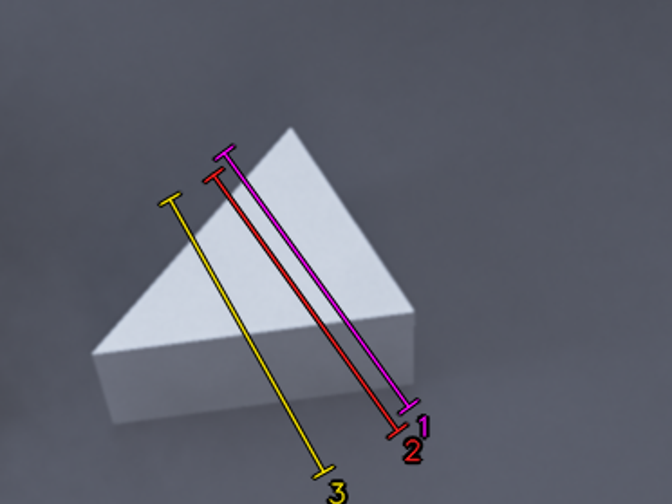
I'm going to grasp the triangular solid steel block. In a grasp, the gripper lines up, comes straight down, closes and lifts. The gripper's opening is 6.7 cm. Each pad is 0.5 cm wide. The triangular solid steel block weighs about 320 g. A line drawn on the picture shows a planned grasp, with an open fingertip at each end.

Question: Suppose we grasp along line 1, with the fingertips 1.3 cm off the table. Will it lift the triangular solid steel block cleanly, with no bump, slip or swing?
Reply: Yes.
